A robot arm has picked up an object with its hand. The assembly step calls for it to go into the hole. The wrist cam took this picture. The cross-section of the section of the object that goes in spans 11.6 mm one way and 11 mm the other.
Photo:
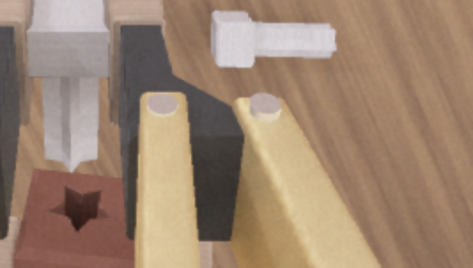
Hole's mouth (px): [80, 206]
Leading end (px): [71, 153]
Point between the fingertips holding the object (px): [69, 15]
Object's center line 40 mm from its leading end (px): [68, 4]
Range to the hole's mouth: 18.2 cm
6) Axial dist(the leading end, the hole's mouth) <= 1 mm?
No
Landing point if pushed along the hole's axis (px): [69, 207]
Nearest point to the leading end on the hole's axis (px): [82, 151]
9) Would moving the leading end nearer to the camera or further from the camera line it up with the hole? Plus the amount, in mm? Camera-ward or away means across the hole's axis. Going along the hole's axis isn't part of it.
Further, 1 mm
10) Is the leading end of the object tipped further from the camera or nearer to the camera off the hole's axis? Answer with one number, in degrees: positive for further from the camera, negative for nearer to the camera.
3
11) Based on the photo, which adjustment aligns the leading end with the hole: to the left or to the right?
Right
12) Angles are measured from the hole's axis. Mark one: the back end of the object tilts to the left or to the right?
left
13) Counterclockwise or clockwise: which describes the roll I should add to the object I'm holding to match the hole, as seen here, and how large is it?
Clockwise, 6°.
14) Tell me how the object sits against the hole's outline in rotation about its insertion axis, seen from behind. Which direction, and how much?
Counterclockwise, 6 degrees
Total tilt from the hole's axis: 4 degrees
